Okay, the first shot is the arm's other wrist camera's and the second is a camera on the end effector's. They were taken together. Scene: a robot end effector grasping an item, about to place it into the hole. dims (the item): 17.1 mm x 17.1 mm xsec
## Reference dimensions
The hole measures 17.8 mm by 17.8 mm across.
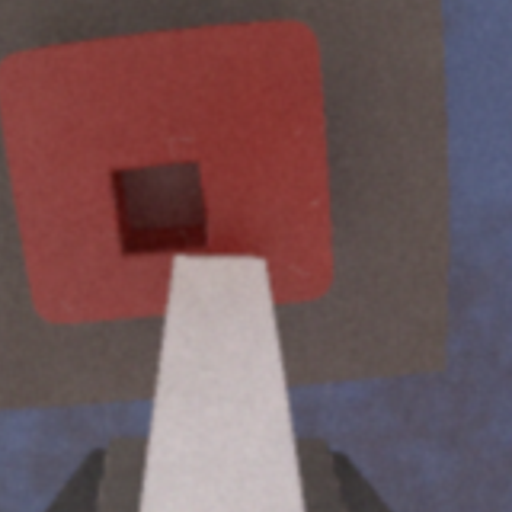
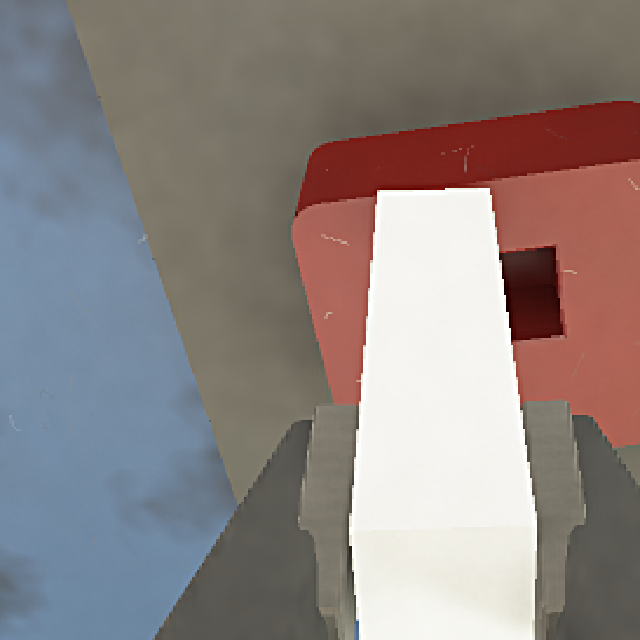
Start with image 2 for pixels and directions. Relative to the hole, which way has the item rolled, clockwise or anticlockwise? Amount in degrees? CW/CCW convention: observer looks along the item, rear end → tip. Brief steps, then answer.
Across its tip, its midline runs from x=381, y=242 to x=489, y=238
Matched to the hole, that would run from x=381, y=248 to x=489, y=233
So it's rolled about 7° clockwise
Final answer: 7° clockwise

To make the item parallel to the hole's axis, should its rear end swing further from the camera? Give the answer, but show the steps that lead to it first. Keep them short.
If it were straight, the item would be seen about 28° from end-on
It's seen about 25° from end-on
Its rear end leans 28 - 25 = 3° nearer to the camera, so its tip points further from the camera
Final answer: Yes

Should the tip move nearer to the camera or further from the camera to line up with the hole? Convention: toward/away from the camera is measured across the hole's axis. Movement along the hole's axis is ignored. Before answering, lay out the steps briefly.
Image 2: tip at x=435, y=240, hole at x=507, y=300
Image 1: tip at x=218, y=298, hole at x=159, y=209
Let g be the gap along the axis, d the offset away from image 2's camera, and s the offset to the right in image 2
s ≈ -11.4 mm
In image 2 it looks -10.5 mm out along the axis: 0.52 g + 0.85 d + 0.05 s = -10.5
In image 1 it looks 14.8 mm out along the axis: 0.25 g - 0.94 d + 0.21 s = 14.8
Solving: g = 7.5 mm, d = -16.3 mm
Final answer: Further

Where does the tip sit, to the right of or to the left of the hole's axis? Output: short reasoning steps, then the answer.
Tip at x=435, y=240, hole at x=507, y=300
Gap along the axis ≈ 7.6 mm
Pushed straight in, it lands at x=435, y=218
Its miss has a component of 68.1 px to the left
Scale that way ≈ 5.98 px/mm
Offset = 68.1 / 5.98 = 11.4 mm
Final answer: Left

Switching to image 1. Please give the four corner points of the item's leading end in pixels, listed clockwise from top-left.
x=175, y=256, x=264, y=258, x=259, y=337, x=174, y=335

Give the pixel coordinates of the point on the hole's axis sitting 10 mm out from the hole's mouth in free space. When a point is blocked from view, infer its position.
x=157, y=223

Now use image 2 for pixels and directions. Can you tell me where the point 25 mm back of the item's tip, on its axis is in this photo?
x=437, y=318

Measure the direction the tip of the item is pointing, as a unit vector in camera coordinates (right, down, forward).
[0.00, -0.54, 0.84]

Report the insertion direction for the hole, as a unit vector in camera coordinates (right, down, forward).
[0.02, -0.58, 0.81]

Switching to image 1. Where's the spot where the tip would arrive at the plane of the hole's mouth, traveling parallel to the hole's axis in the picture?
x=217, y=284
